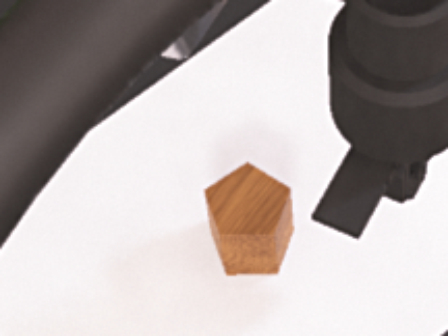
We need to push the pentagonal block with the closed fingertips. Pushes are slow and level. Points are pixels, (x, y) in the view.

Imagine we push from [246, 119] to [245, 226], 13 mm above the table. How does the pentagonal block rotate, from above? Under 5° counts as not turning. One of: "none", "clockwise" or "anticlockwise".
none
